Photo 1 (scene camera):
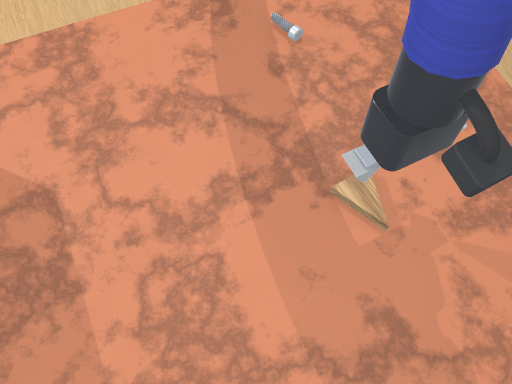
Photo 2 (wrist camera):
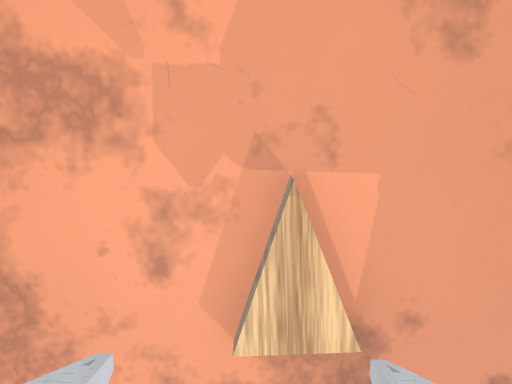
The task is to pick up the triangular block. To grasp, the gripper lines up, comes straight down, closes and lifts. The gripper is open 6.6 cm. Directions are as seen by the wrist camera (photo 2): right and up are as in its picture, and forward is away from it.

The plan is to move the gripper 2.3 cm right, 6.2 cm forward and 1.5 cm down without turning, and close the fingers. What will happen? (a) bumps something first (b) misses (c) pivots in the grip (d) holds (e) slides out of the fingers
d

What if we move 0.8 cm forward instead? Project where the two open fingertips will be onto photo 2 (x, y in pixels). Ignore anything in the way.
(123, 349) and (361, 354)

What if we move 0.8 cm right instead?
(143, 361) and (400, 367)

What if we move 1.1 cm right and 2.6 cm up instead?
(155, 260) and (412, 267)

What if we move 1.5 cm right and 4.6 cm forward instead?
(196, 310) and (376, 315)

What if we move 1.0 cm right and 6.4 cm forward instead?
(191, 298) and (352, 302)
